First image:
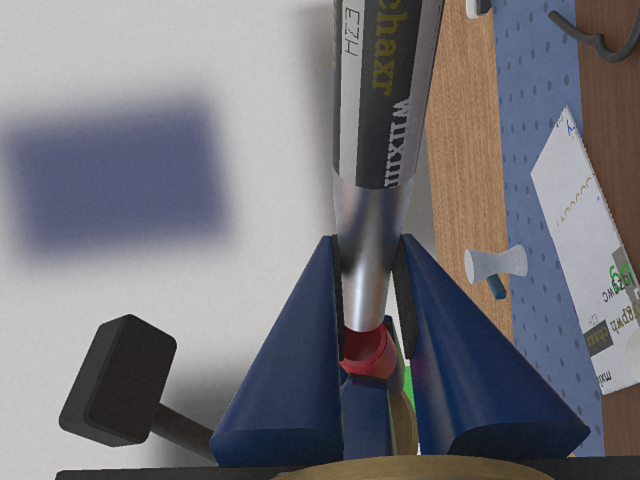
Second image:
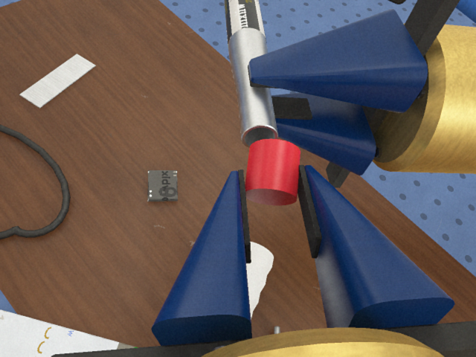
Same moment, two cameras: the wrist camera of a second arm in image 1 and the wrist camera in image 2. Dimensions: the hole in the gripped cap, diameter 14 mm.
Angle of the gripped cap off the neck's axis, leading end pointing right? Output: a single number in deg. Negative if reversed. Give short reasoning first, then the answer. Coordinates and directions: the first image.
Leading end at (357, 337)
10 mm back along its center line: (365, 349)
If it were straight, that would be at (356, 354)
The difference has a component of 8.6 px right
At about 3.25 px/mm, that's 8.6 / 3.25 = 2.6 mm
Its back end leans asin(2.6 / 10) = 15° that way, so its leading end points left
Answer: -15
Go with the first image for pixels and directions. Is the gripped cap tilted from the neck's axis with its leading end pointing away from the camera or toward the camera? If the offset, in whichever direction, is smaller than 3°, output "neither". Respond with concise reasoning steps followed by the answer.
Leading end at (357, 337)
10 mm back along its center line: (365, 349)
If it were straight, that would be at (356, 354)
The difference has a component of 5.5 px away from the camera
At about 2.89 px/mm, that's 5.5 / 2.89 = 1.9 mm
Its back end leans asin(1.9 / 10) = 11° that way, so its leading end points toward the camera
Answer: toward
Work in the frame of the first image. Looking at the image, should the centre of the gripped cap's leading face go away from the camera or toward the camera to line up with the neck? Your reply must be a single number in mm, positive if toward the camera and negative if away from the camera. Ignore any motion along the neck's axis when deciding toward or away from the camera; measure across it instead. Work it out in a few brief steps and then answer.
The first image: leading end at (357, 337), neck at (361, 312)
The second image: leading end at (274, 150), neck at (259, 138)
Let g be the gap along the axis, d the offset away from the first image's camera, and s the offset to the right in the first image
s ≈ -0.6 mm
In the first image it looks 7.4 mm out along the axis: 0.56 g - 0.83 d = 7.4
In the second image it looks 4.9 mm out along the axis: 0.75 g - 0.09 d + 0.66 s = 4.9
Solving: g = 6.5 mm, d = -4.5 mm
Answer: -4.5
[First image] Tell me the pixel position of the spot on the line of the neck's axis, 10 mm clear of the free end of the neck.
(359, 330)
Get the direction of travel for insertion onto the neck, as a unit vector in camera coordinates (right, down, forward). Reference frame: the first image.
[-0.01, -0.67, -0.74]
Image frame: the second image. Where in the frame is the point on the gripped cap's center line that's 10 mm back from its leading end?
(272, 176)
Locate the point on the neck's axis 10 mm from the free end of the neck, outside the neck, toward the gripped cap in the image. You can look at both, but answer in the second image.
(262, 159)
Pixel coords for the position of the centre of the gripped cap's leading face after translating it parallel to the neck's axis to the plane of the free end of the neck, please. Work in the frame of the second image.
(272, 136)
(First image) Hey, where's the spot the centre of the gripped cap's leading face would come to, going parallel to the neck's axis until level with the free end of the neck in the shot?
(358, 325)
